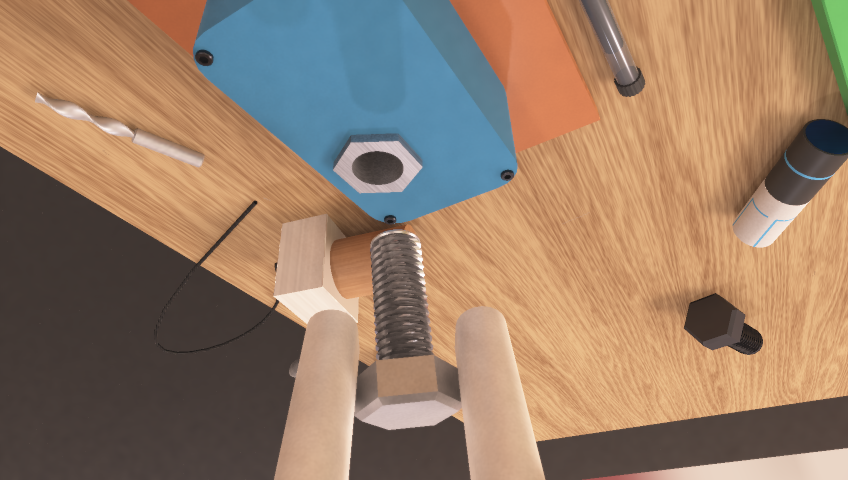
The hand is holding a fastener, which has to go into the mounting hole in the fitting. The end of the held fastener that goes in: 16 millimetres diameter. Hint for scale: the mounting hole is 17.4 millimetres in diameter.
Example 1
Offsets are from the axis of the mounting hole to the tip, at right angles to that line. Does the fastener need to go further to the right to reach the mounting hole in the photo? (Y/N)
N

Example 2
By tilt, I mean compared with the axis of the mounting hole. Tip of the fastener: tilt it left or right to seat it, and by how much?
Right by 4°
